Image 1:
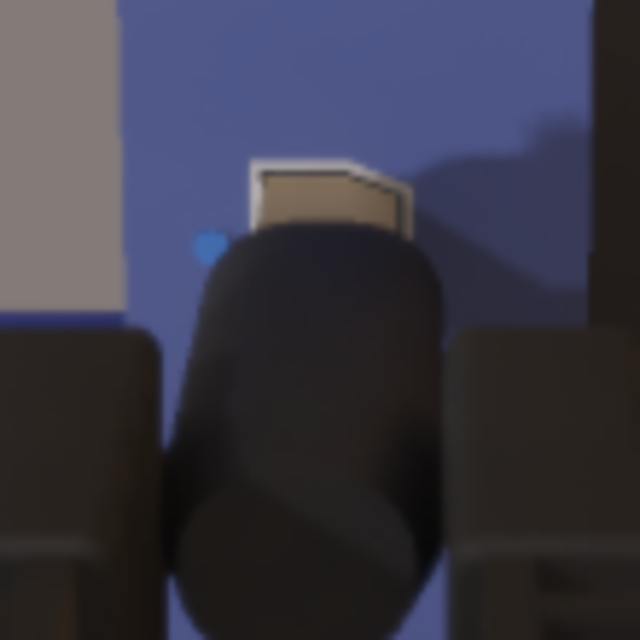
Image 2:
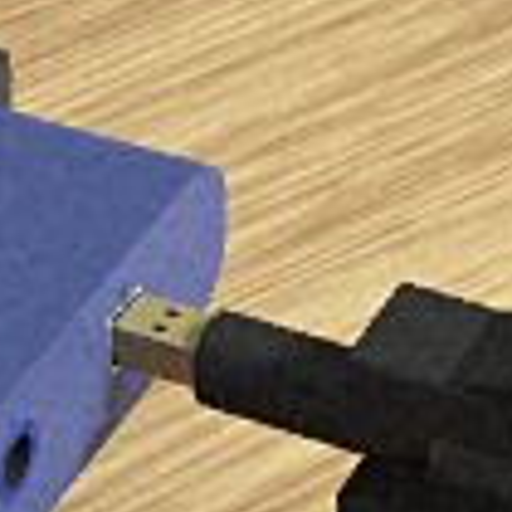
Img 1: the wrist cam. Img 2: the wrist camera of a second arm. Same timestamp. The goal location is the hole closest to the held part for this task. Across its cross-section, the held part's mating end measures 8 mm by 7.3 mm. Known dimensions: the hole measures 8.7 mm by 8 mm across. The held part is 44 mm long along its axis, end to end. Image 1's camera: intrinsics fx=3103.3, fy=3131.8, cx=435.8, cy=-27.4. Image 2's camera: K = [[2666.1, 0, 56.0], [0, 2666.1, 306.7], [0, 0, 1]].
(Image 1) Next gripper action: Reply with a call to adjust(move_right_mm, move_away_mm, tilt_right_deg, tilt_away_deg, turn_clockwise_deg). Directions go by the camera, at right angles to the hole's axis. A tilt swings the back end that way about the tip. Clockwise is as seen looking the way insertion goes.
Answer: adjust(0.0, 0.1, 0, 0, 0)
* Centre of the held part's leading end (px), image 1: (331, 243)
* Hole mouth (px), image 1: (332, 245)
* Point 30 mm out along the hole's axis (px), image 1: (311, 450)
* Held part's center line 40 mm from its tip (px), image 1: (300, 535)
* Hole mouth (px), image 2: (124, 331)
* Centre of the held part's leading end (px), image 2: (126, 331)
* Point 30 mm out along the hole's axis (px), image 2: (338, 396)
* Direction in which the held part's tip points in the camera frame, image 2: [-0.88, -0.27, 0.39]
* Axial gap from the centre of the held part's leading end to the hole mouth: 0 mm
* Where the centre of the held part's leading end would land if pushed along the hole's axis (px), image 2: (125, 330)
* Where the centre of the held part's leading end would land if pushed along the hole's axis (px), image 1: (331, 242)
